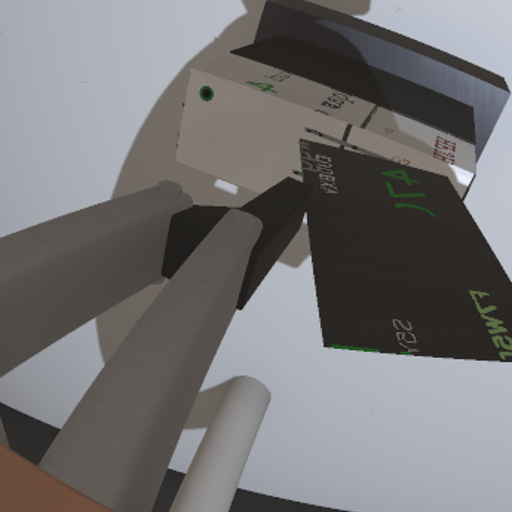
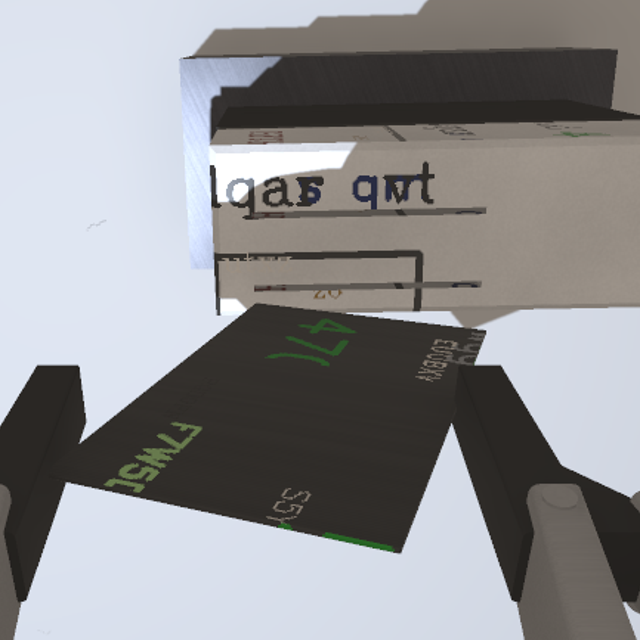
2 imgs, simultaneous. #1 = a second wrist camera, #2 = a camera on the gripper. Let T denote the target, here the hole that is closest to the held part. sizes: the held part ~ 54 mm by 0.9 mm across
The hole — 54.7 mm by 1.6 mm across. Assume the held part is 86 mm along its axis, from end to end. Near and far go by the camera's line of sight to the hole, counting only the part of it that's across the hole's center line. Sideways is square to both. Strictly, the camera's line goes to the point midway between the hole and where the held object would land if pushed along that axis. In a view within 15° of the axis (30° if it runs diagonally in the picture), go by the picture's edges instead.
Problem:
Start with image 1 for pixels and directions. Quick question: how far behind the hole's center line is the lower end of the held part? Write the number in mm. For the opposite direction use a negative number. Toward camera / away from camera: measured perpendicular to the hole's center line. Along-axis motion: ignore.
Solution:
-4.1

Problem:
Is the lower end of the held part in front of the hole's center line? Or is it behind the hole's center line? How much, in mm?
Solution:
in front, 4.1 mm

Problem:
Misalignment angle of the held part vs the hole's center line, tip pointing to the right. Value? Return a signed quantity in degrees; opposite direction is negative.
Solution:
-21

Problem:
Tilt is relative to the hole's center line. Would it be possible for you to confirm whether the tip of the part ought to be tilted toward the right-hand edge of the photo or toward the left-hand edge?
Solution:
It ought to be tilted toward the right-hand edge.

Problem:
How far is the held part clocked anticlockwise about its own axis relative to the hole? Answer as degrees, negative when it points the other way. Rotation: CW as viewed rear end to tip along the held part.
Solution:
-1
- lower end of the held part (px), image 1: (377, 158)
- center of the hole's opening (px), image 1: (374, 155)
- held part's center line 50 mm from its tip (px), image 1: (413, 248)
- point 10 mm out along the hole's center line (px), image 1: (369, 165)
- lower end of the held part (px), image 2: (365, 317)
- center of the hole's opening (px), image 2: (367, 286)
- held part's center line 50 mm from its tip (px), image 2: (293, 405)
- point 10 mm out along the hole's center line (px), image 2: (372, 298)
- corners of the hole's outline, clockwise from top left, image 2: (257, 285), (478, 280), (478, 287), (257, 291)
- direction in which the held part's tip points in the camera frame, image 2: [0.36, -0.32, 0.88]
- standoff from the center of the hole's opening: 11.6 mm
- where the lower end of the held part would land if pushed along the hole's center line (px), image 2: (360, 302)
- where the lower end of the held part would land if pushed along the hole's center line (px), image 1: (382, 147)

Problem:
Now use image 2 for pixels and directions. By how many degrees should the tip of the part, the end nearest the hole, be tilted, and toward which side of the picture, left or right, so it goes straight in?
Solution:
20° to the left
